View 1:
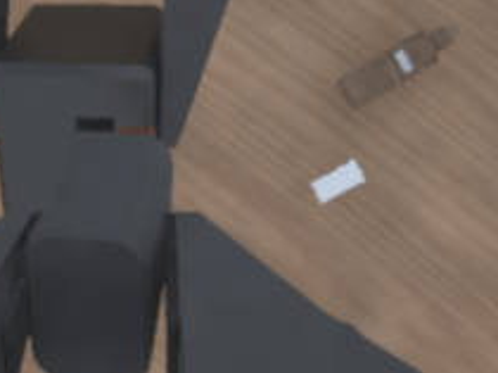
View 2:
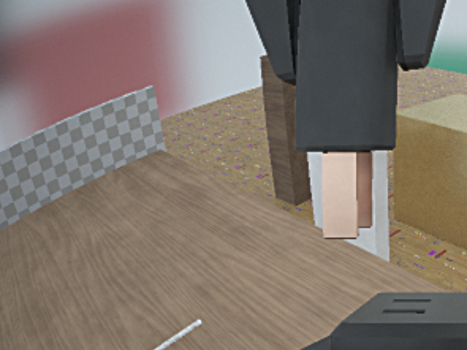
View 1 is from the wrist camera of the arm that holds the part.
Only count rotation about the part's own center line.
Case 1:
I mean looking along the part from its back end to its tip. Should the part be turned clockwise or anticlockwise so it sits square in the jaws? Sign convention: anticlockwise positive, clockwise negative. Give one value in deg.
0
